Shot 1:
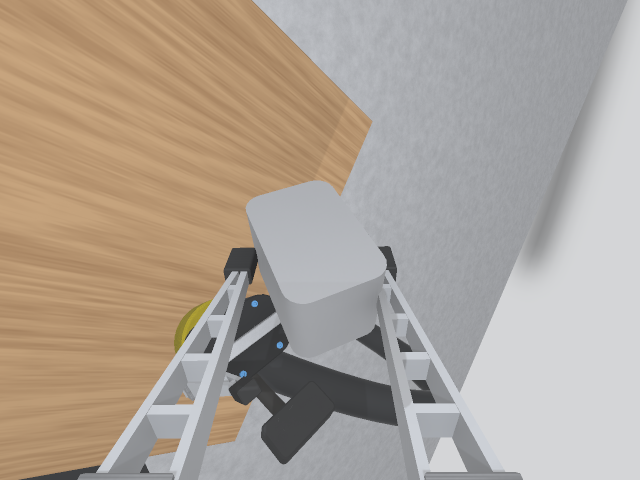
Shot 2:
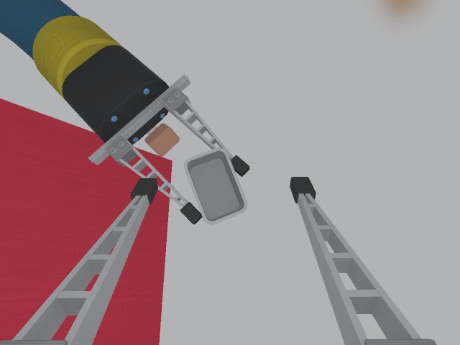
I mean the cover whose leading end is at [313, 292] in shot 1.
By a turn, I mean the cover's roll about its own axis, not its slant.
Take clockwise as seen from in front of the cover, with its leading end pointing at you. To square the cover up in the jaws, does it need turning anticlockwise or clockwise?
Anticlockwise
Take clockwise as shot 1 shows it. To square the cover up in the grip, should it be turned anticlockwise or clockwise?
Clockwise
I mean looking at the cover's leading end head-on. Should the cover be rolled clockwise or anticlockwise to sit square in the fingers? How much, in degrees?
Anticlockwise, 23.8°
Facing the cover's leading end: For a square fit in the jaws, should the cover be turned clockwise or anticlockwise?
Anticlockwise
